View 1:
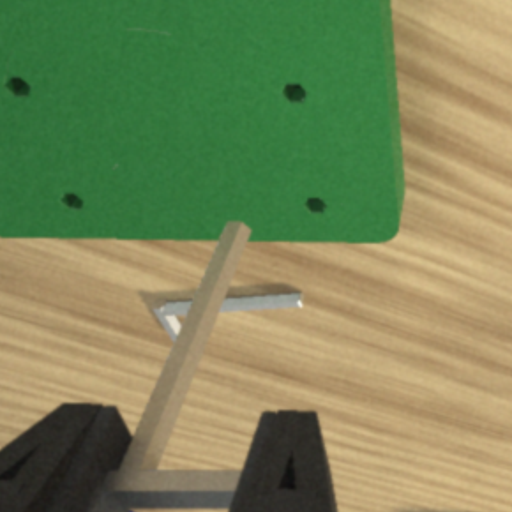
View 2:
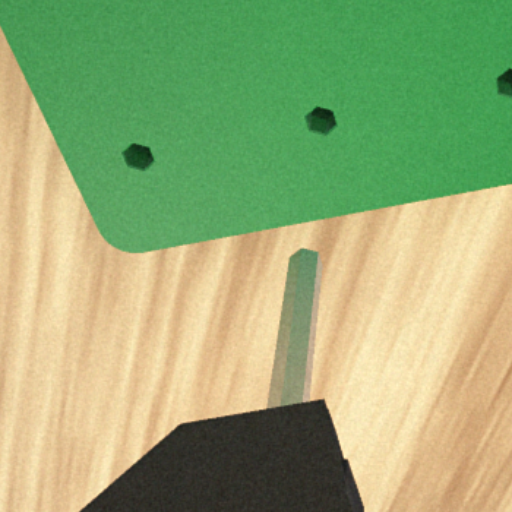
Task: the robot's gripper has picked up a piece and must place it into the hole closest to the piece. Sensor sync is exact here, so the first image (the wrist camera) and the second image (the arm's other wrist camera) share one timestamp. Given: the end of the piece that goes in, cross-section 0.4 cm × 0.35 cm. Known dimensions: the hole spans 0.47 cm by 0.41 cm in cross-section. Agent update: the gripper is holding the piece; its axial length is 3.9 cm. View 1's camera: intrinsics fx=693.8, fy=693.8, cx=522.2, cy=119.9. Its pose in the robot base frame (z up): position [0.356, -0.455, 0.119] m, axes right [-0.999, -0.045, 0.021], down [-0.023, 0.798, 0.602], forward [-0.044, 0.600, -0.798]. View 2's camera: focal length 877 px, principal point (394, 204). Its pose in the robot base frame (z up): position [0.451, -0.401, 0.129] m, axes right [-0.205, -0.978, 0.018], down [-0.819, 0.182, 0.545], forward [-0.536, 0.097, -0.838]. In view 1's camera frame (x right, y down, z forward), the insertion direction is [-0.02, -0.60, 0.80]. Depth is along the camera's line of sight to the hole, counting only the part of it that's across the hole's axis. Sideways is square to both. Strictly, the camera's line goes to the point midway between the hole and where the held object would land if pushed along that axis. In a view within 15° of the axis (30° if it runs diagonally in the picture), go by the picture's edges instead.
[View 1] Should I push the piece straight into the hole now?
Yes. It's lined up and straight, so slide it straight in.
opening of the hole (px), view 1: (294, 93)
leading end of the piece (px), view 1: (237, 229)
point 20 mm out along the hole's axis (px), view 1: (264, 163)
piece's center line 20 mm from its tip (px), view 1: (188, 348)
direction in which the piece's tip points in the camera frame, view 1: [-0.02, -0.61, 0.79]
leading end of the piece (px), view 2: (306, 259)
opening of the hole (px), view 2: (321, 120)
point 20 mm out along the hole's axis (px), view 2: (313, 192)
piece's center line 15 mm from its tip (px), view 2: (295, 347)
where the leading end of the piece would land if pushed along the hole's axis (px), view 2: (321, 121)
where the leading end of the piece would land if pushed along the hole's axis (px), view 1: (295, 93)
